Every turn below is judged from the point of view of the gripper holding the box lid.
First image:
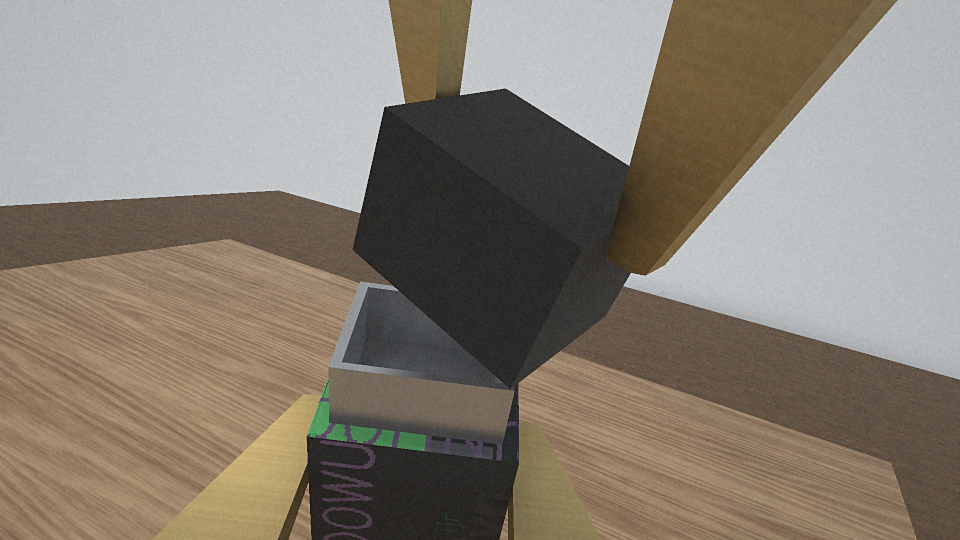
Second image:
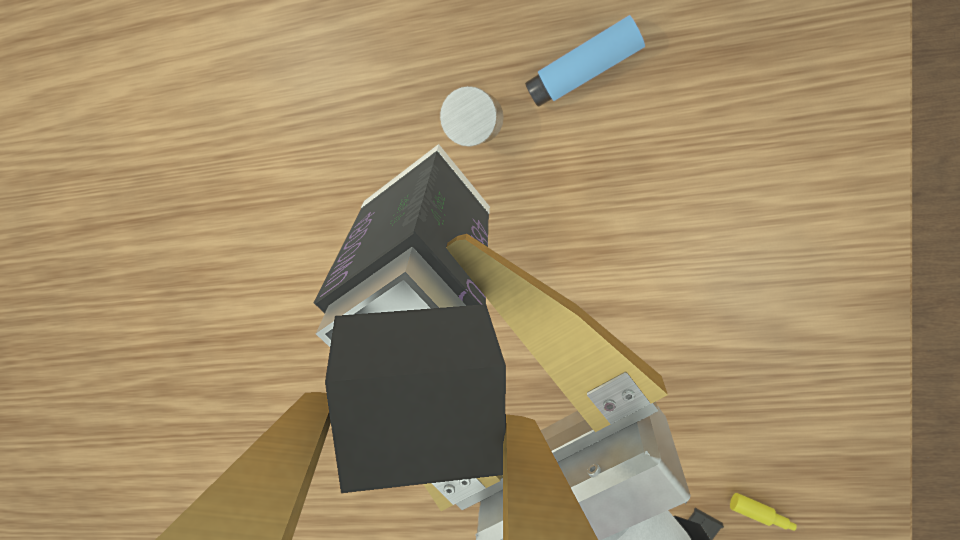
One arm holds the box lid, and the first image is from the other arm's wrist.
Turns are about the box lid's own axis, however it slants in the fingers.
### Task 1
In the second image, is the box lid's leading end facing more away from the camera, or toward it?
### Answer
away
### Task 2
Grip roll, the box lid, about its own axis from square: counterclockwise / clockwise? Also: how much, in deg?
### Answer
8° counterclockwise
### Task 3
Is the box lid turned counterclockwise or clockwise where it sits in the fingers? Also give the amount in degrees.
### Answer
8° counterclockwise
